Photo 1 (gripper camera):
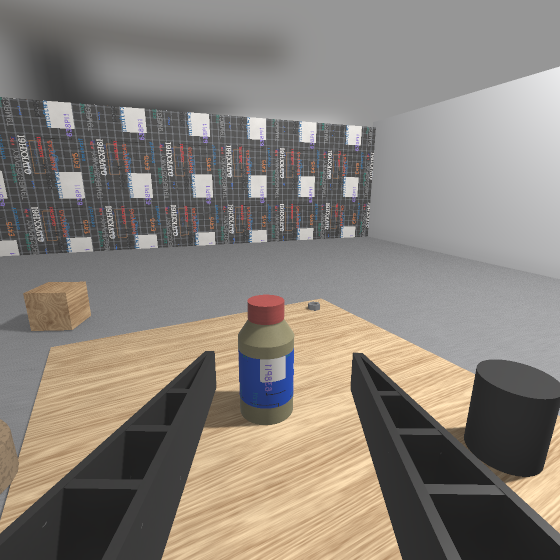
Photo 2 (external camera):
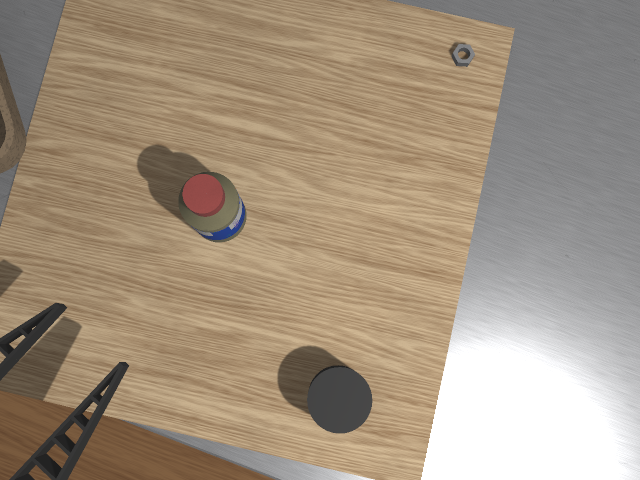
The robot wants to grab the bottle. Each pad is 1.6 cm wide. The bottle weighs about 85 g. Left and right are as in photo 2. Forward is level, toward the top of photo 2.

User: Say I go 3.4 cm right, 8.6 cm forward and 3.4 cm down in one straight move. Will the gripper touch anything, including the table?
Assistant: No.
